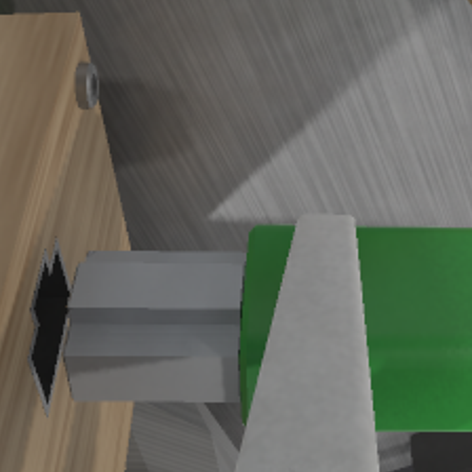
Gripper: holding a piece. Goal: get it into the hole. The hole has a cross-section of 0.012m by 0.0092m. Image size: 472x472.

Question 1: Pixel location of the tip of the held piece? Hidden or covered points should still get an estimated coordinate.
[79, 323]
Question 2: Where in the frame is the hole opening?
[51, 324]
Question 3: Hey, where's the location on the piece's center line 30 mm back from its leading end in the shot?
[410, 326]
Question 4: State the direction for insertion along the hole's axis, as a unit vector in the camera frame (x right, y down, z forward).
[-1.00, 0.04, -0.05]
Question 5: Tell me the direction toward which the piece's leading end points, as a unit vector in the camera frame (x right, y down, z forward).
[-1.00, -0.02, -0.06]
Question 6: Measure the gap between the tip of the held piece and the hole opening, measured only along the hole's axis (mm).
2 mm
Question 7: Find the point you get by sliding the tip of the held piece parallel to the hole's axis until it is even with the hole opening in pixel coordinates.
[51, 325]
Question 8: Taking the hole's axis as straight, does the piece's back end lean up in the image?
No
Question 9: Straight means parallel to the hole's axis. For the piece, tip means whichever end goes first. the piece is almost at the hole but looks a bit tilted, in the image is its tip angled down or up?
its tip is angled up.
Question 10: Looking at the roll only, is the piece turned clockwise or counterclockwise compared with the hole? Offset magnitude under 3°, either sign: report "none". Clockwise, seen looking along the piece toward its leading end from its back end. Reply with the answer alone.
none
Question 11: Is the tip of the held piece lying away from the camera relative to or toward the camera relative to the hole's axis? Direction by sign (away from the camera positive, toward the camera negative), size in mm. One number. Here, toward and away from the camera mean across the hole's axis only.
0
